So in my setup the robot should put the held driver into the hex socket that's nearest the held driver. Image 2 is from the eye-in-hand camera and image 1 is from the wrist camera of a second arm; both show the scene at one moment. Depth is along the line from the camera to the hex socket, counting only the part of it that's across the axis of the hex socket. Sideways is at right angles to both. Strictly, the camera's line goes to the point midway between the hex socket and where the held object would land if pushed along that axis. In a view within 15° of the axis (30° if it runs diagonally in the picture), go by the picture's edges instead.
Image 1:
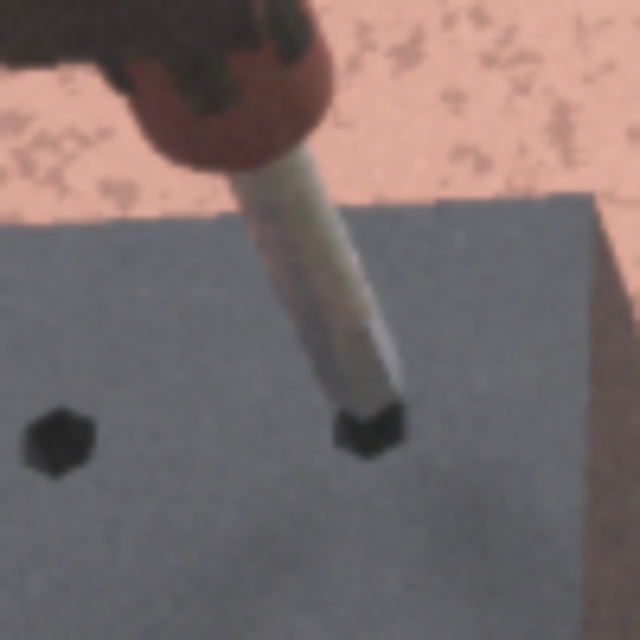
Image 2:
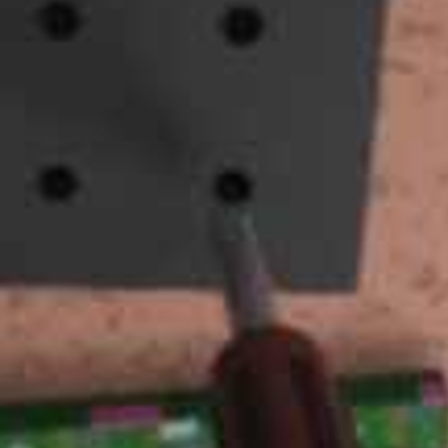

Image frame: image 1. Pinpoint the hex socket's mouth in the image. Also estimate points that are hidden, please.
(370, 424)
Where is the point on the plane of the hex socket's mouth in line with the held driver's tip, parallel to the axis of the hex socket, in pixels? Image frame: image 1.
(390, 435)
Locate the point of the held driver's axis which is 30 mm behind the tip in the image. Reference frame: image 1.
(257, 140)
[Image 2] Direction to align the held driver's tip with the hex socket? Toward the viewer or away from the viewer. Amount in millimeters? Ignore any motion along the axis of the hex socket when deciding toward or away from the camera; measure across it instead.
Toward, 1.2 mm
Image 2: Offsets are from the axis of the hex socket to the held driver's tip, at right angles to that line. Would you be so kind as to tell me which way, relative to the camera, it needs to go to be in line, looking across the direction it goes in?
Toward the camera
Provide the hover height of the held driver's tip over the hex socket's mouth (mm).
7.4 mm
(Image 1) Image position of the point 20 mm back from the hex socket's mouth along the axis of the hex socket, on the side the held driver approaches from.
(302, 287)
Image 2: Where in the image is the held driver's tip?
(228, 223)
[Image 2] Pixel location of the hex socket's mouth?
(232, 187)
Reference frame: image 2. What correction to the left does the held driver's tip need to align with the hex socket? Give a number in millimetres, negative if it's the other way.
-1.1
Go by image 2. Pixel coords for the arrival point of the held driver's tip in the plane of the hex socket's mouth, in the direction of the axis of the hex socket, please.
(224, 197)
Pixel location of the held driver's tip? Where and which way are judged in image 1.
(366, 386)
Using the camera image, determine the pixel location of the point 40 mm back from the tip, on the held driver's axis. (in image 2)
(274, 399)
